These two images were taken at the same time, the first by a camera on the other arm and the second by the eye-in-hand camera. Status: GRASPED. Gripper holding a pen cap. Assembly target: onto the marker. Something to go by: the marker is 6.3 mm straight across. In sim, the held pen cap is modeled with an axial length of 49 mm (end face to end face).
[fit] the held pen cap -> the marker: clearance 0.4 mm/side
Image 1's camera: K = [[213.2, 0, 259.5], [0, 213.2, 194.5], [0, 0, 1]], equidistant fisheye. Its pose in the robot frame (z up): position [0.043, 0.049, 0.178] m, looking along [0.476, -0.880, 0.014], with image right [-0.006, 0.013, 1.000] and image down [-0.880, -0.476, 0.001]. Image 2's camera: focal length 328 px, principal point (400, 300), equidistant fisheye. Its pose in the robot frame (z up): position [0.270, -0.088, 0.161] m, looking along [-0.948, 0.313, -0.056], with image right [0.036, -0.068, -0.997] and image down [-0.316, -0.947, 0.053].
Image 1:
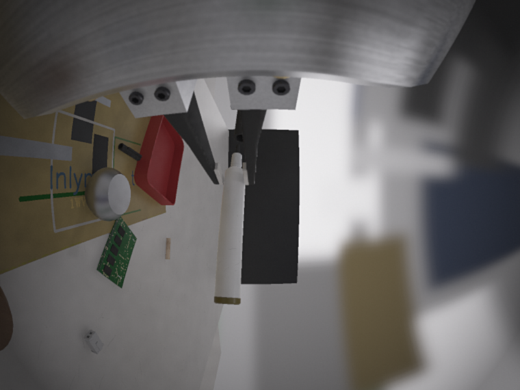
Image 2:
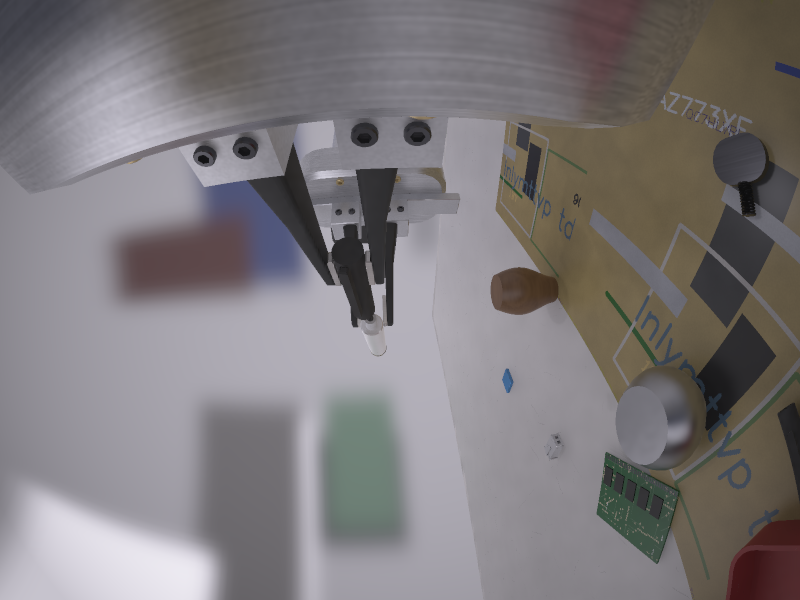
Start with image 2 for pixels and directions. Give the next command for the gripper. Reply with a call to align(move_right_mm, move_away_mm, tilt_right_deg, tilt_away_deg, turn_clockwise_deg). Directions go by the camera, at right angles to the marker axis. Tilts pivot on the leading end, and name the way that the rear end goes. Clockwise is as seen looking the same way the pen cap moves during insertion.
align(1.6, -0.5, 0, -4, 0)
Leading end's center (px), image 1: (241, 138)
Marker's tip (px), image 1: (237, 145)
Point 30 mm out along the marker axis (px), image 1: (241, 114)
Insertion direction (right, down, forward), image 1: [-0.01, 0.88, -0.48]
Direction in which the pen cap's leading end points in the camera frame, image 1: [-0.03, 0.91, -0.41]
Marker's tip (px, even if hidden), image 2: (368, 313)
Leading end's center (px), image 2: (364, 309)
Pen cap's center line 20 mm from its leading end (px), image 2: (358, 290)
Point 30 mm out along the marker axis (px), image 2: (362, 290)
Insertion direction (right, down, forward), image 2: [-0.02, 0.31, 0.95]
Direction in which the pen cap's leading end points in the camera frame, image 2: [0.00, 0.38, 0.93]
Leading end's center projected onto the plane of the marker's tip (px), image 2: (365, 313)
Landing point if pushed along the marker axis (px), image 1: (240, 145)
